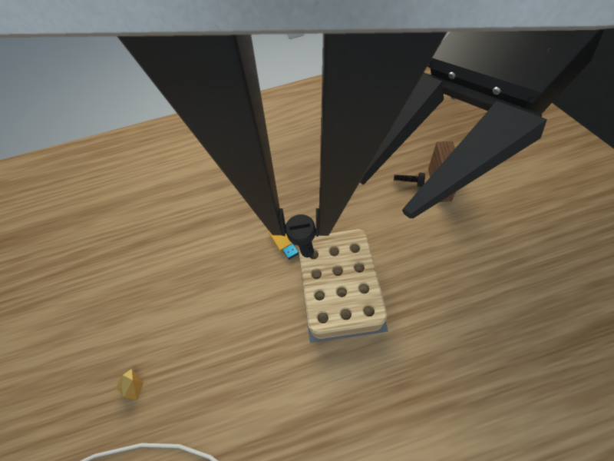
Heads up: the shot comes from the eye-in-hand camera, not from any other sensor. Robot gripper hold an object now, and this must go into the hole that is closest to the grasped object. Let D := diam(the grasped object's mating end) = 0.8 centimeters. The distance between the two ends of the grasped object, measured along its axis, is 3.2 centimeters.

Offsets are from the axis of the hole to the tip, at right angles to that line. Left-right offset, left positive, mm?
1.4 mm
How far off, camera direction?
2.7 mm too far from the camera.
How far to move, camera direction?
2.7 mm toward the camera.
